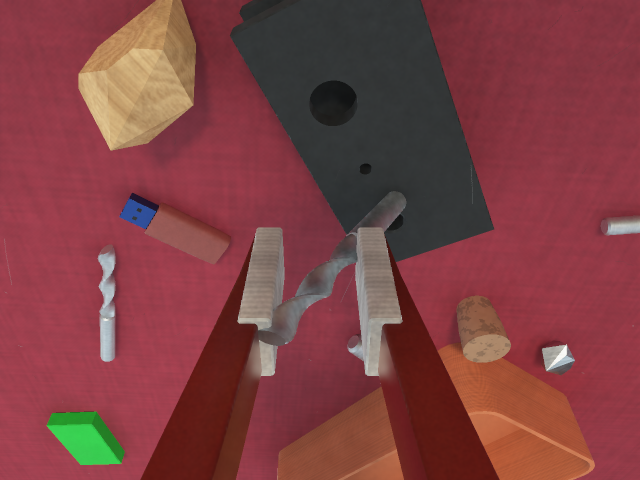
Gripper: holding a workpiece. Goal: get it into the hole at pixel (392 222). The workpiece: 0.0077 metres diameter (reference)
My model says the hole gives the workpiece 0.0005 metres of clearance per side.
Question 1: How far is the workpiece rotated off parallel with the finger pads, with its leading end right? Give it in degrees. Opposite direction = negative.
26
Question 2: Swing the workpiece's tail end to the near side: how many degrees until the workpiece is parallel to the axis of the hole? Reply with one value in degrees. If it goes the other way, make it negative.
-20
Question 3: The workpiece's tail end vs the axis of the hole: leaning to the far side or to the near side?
Near side
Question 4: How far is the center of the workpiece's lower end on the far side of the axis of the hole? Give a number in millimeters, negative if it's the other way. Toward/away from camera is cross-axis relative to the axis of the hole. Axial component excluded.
-10.8
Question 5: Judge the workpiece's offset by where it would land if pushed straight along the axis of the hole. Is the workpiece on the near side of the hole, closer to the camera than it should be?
Yes
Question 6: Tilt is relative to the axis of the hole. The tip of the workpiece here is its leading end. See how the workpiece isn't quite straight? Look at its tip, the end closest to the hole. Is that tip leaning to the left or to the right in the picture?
Right
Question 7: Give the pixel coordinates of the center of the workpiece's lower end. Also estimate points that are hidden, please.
(396,200)
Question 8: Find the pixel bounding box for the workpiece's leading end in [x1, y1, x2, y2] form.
[387, 192, 404, 209]
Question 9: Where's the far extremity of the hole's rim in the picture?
(393,231)
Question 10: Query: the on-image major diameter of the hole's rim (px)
24
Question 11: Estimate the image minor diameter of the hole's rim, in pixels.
18
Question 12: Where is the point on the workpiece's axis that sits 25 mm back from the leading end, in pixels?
(371,228)
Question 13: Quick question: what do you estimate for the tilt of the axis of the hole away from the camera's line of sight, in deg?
40
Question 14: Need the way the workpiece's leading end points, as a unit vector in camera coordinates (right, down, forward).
[0.44, -0.40, 0.80]
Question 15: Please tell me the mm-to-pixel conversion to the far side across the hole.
2.1
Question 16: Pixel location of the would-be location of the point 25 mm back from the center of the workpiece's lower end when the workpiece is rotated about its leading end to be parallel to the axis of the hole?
(405,248)
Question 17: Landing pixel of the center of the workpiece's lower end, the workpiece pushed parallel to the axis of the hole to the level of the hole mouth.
(395,198)
